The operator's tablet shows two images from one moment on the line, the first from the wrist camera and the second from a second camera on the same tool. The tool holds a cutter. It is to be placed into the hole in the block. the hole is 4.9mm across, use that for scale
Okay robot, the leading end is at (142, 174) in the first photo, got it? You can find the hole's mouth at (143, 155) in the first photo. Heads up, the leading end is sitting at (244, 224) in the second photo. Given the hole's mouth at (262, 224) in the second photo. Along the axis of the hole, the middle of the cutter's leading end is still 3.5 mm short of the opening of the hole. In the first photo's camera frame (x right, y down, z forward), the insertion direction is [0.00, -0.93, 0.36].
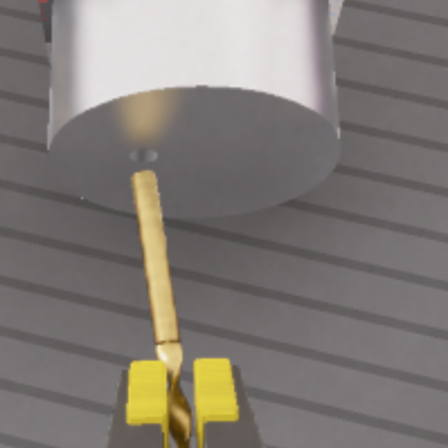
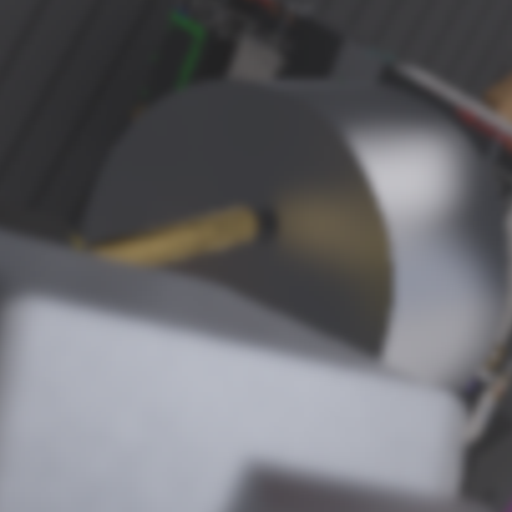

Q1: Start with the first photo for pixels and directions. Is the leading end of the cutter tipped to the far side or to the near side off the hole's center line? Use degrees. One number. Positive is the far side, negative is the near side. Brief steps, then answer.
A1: Leading end at (142, 174)
30 mm back along its center line: (168, 343)
If it were straight, that would be at (143, 345)
The difference has a component of 0.3 px to the near side
At about 1.82 px/mm, that's 0.3 / 1.82 = 0.2 mm
Its back end leans asin(0.2 / 30) = 0° that way
=> 0
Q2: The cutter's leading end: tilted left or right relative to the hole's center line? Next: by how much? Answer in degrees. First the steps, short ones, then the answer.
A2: Leading end at (142, 174)
30 mm back along its center line: (168, 343)
If it were straight, that would be at (143, 345)
The difference has a component of 24.5 px right
At about 6.32 px/mm, that's 24.5 / 6.32 = 3.9 mm
Its back end leans asin(3.9 / 30) = 7° that way, so its leading end points left
=> 7° left
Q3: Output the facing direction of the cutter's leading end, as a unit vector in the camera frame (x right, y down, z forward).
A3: [-0.13, -0.92, 0.36]
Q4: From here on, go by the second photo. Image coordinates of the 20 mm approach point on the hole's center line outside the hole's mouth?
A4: (158, 233)
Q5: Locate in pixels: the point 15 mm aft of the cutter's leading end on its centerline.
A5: (160, 245)
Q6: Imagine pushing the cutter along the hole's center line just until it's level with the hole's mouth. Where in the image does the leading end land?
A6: (261, 222)
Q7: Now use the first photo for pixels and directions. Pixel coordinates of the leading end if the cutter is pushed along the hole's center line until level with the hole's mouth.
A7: (142, 156)
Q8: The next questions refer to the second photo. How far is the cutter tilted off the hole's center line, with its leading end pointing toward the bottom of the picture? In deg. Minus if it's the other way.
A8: -6
